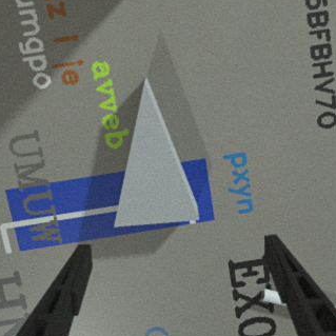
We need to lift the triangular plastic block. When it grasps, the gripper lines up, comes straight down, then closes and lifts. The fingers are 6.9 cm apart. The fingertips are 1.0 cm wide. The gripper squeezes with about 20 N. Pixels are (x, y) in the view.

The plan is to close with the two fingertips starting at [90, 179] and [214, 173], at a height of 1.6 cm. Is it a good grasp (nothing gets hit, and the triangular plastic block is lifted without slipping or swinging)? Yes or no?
Yes
